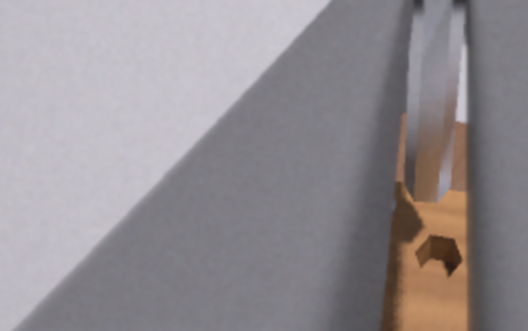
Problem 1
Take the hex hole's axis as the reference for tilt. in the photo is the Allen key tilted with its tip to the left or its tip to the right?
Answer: left
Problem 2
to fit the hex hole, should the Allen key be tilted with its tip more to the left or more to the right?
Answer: right
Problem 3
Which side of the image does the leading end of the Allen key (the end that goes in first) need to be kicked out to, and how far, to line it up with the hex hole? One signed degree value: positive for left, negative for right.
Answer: -2°
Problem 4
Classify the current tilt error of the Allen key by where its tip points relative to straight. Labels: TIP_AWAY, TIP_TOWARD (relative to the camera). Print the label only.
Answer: TIP_TOWARD
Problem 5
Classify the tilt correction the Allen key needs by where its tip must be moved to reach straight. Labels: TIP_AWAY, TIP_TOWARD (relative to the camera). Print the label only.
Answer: TIP_AWAY
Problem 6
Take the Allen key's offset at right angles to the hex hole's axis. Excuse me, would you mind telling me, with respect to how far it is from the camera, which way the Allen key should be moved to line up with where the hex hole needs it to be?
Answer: Nearer the camera
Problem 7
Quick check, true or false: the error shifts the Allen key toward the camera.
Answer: False
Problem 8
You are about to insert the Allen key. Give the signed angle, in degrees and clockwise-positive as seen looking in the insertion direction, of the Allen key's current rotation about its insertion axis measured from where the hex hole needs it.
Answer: -6°
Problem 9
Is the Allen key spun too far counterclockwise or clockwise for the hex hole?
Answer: Counterclockwise
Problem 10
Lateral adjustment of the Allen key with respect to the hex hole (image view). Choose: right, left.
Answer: Right
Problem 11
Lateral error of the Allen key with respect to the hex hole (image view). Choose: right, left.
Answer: Left
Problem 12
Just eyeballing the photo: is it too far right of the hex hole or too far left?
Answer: It's too far left.
